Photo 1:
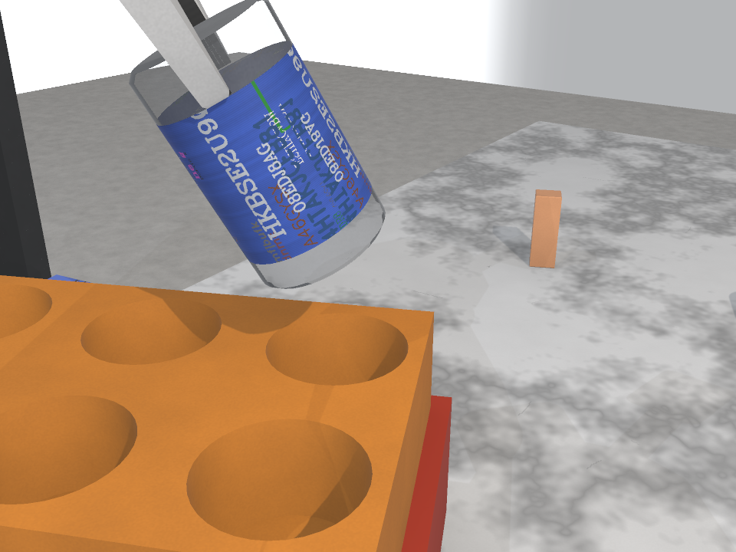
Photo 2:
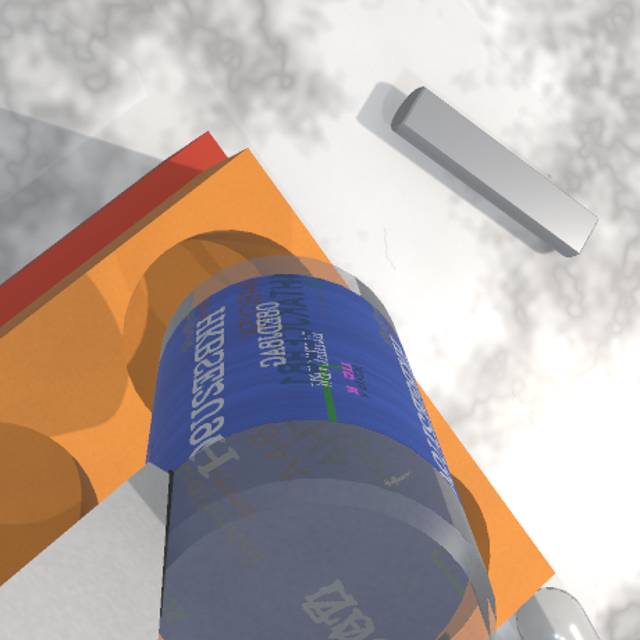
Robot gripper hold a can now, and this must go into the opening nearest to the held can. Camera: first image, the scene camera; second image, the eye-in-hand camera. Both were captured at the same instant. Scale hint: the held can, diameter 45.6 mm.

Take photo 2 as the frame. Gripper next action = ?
Swing the can's rear end 25° toward the top of the picture and 11° further from the camera, pivoting on its leading end. Move the can 3.5 mm toward the top of the picture. Then guide it straight in.
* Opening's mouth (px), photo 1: (337, 346)
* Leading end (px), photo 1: (325, 247)
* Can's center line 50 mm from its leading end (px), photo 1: (243, 114)
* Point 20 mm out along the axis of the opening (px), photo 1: (335, 294)
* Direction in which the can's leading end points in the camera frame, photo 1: [0.46, 0.77, 0.44]
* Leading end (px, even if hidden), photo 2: (279, 363)
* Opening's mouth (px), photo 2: (229, 337)
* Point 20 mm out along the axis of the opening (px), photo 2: (255, 341)
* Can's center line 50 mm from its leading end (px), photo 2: (297, 519)
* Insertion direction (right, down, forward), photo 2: [-0.26, -0.01, 0.96]
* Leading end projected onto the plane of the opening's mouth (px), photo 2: (227, 353)
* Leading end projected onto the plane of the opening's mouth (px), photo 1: (328, 348)

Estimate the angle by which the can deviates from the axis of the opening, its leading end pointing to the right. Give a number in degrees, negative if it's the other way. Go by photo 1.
+27

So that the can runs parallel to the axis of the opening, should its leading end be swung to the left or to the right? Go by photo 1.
Left
